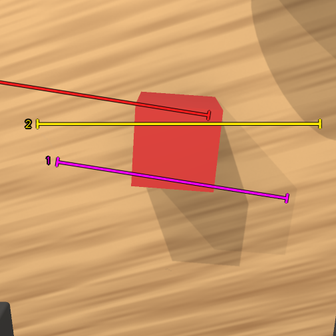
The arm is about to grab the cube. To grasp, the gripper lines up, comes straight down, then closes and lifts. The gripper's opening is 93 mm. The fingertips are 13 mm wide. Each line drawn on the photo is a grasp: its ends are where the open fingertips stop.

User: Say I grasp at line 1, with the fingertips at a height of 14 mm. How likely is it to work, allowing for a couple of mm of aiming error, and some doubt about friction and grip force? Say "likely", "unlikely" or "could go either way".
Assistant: likely
